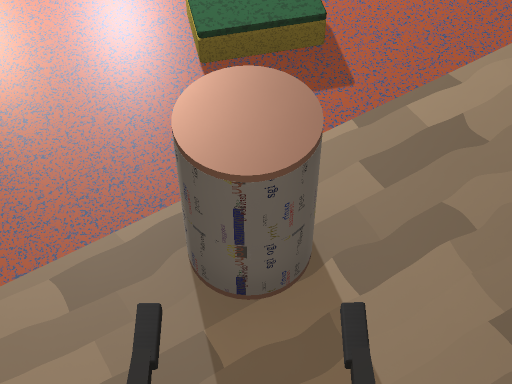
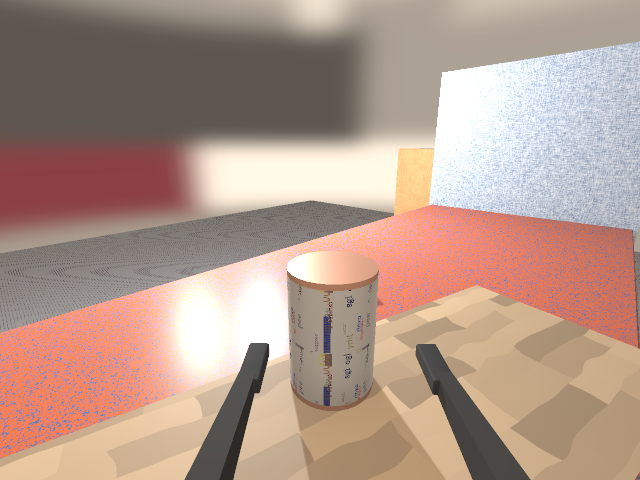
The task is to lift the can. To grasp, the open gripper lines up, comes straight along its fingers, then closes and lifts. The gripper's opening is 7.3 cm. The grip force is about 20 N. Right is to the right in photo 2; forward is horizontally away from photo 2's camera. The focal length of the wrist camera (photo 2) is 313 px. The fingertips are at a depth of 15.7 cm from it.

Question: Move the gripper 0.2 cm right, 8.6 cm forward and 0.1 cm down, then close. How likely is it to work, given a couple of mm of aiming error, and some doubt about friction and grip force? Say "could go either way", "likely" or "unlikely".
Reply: could go either way

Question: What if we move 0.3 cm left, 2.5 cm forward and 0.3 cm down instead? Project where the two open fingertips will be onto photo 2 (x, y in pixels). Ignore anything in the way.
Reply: (272, 326) and (397, 327)

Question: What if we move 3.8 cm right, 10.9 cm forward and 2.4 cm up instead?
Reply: (336, 240) and (426, 240)

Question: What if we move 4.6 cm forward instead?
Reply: (280, 304) and (394, 305)
